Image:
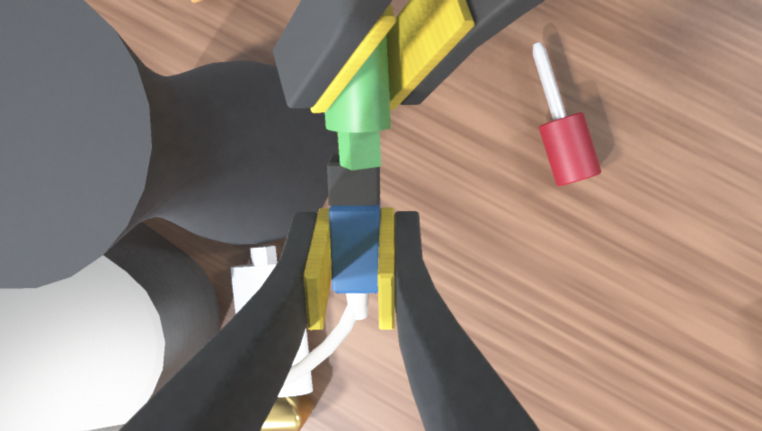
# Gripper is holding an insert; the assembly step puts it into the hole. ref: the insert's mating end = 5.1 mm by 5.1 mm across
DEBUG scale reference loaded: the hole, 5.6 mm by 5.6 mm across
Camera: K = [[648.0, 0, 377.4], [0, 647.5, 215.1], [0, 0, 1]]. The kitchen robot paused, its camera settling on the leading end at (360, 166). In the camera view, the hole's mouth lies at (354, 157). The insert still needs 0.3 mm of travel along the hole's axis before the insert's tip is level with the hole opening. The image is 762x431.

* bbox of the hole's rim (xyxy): [336, 154, 370, 161]
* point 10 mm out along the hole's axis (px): (352, 99)
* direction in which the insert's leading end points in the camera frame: [0.06, 0.97, 0.25]
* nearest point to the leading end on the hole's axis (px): (353, 156)
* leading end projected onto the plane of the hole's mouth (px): (360, 168)
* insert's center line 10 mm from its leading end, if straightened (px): (358, 103)
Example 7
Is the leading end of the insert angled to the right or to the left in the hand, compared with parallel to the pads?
right
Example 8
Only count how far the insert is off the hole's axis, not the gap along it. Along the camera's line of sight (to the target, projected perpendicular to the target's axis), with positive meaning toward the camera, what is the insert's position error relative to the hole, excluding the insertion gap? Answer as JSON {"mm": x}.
{"mm": 8.0}
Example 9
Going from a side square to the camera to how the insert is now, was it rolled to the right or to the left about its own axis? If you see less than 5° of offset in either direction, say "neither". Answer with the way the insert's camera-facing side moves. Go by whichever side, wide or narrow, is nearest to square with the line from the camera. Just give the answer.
right
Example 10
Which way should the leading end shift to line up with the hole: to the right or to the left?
left
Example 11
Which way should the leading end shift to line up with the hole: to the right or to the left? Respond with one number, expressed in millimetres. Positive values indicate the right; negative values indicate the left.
-1.1
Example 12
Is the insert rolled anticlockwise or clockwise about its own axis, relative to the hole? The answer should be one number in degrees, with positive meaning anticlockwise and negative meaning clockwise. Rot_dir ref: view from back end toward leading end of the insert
25
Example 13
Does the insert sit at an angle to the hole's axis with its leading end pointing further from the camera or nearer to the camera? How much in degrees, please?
3° nearer
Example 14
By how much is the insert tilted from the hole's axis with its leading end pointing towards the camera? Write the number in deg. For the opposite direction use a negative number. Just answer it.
3
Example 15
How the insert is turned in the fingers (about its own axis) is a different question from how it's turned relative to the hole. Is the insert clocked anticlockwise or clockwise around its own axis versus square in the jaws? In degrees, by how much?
8° clockwise
